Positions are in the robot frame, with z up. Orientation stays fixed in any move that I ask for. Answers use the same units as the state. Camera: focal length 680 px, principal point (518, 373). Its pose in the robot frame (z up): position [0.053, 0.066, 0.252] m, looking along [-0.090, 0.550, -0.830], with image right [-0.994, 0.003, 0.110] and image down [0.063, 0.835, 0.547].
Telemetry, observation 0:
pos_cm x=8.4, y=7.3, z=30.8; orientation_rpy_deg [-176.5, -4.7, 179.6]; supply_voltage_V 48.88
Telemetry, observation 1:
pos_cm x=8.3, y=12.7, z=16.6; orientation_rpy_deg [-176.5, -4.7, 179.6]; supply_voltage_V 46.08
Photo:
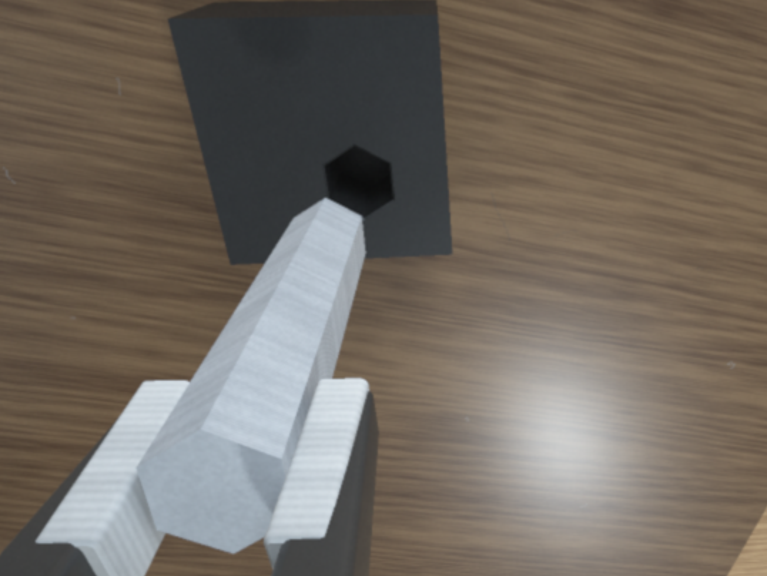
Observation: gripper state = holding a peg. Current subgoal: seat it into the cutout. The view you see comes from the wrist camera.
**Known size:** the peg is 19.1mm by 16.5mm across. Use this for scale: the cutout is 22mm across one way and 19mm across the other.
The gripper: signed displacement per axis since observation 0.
x=-0.1, y=5.4, z=-14.2
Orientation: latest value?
[-176.5, -4.7, 179.6]
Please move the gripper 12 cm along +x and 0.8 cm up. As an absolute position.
x=20.3, y=12.7, z=17.4
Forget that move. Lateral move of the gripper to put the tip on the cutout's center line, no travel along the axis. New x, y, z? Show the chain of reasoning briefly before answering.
Now at x=8.3, y=12.7, z=16.6
Move by x=-0.4, y=-0.1, z=0.0
x: 8.3 - 0.4 = 7.9
y: 12.7 - 0.1 = 12.6
z: 16.6 + 0.0 = 16.6
Final answer: x=7.9, y=12.6, z=16.6
